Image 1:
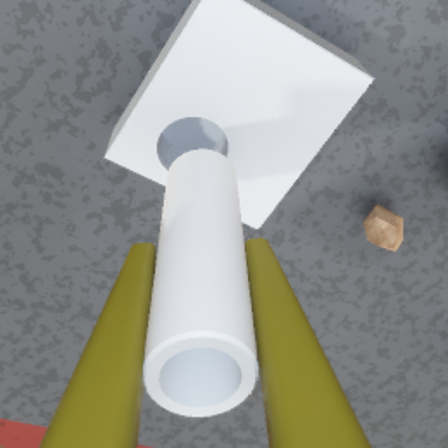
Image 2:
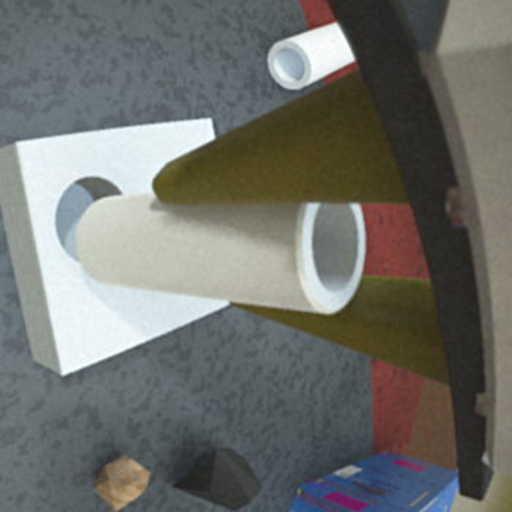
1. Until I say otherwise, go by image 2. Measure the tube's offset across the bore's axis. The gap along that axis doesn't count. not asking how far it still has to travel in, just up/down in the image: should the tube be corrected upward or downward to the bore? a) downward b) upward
b
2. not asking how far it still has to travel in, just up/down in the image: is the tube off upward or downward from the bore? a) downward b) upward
a
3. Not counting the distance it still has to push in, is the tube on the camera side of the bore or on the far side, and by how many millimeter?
On the camera side, 1.1 mm.
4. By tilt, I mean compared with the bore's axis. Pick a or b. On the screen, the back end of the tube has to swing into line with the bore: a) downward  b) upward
a
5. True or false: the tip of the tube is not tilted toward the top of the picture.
True
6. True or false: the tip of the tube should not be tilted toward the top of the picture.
False
